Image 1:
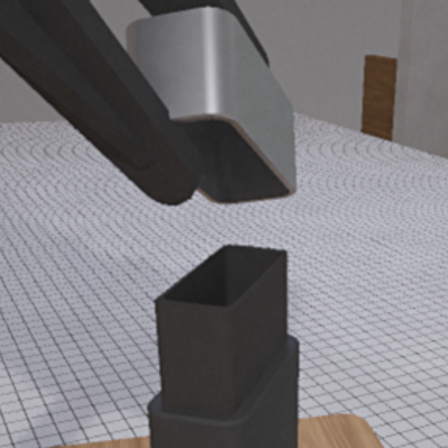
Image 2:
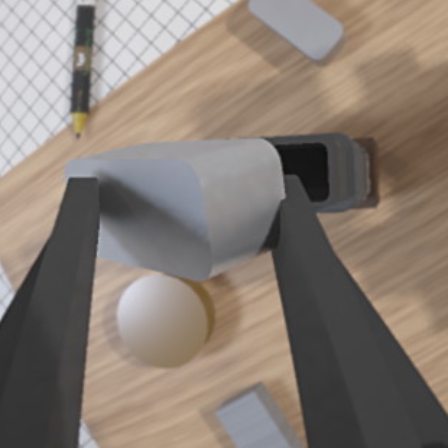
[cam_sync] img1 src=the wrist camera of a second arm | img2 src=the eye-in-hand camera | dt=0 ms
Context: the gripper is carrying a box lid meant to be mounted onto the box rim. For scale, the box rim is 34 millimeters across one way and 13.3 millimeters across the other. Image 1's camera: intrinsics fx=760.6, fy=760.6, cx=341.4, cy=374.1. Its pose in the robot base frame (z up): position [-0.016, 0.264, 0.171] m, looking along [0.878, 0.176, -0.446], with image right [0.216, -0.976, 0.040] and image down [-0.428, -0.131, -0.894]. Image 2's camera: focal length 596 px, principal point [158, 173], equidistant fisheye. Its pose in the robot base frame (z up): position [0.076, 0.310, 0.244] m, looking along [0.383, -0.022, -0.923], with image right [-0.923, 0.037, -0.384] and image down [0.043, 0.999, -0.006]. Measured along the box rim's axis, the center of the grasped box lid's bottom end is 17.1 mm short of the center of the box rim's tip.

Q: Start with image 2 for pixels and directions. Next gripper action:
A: Swing the box lid's tail end 30 degrees right and 13 degrees toward the top of the picture, pivoting on its leading end. Shift the box lid 5.2 mm right and 2.7 mm toward the top of the picture. Then push it straight on.

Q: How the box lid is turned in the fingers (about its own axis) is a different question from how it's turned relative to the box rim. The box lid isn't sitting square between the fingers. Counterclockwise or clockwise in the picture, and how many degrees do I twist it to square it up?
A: Clockwise, 15°

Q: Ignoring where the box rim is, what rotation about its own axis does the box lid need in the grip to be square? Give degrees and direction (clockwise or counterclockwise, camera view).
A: 15° clockwise
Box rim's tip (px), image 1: [227, 273]
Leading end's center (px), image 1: [221, 167]
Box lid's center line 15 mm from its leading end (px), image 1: [218, 83]
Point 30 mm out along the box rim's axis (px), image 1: [222, 91]
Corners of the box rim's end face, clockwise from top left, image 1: [149, 303], [225, 243], [290, 250], [230, 313]
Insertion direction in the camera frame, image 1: [-0.04, 0.89, 0.45]
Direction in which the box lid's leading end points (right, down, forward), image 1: [0.05, 0.99, -0.11]
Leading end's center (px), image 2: [203, 190]
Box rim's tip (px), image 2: [254, 175]
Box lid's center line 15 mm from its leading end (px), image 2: [134, 211]
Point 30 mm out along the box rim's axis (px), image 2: [209, 174]
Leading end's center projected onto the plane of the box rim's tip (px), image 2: [229, 188]
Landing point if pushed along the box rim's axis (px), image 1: [224, 263]

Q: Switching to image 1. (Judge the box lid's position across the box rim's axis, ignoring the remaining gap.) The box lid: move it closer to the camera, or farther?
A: Closer
